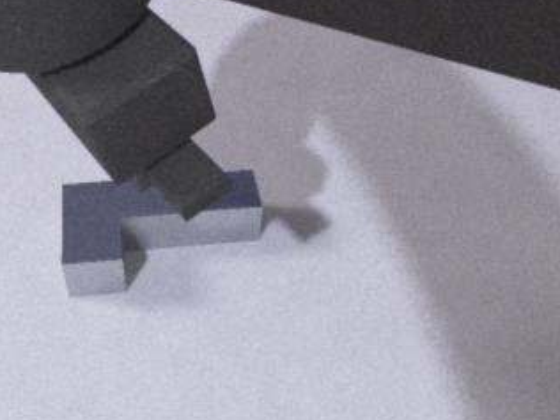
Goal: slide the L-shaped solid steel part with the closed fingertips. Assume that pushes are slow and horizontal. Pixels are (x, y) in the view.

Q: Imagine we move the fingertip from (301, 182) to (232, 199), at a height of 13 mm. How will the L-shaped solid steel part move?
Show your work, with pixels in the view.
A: In the view, it goes mostly left.
The center of mass is at (148, 221).
The push's line passes through the center of mass.
Pushing left, through the center of mass, slides it with almost no turn.
Answer: It slides along with almost no turn.
